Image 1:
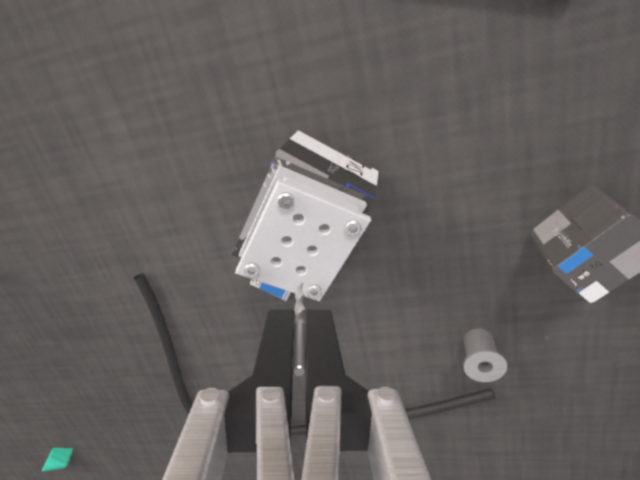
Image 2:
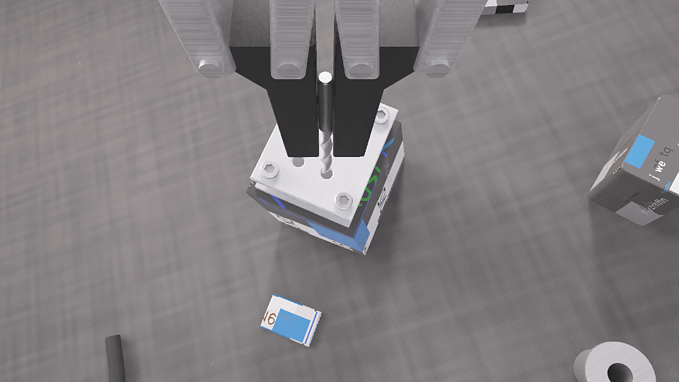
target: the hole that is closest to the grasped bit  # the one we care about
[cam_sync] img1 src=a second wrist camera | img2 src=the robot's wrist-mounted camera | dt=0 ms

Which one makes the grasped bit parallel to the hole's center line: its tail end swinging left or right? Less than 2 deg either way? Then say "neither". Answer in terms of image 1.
neither

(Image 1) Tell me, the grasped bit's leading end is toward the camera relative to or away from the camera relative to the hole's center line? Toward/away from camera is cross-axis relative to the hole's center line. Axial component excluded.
Away

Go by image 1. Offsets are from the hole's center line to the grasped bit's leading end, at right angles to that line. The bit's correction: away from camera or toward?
Toward the camera.

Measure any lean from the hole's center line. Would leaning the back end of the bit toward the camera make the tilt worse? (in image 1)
Yes

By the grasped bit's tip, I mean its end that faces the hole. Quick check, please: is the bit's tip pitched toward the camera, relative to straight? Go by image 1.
No
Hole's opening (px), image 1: (300, 270)
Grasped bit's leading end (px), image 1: (300, 285)
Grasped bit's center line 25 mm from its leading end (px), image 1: (299, 320)
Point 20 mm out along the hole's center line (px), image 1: (301, 302)
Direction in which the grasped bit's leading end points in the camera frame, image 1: [-0.04, -0.40, 0.91]
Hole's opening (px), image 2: (326, 173)
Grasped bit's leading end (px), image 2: (326, 169)
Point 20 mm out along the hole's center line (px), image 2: (327, 156)
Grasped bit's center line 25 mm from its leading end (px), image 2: (325, 132)
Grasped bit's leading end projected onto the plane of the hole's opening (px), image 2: (325, 175)
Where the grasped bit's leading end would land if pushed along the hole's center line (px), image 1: (300, 272)

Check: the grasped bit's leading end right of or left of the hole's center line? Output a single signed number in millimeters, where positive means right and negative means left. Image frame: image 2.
0
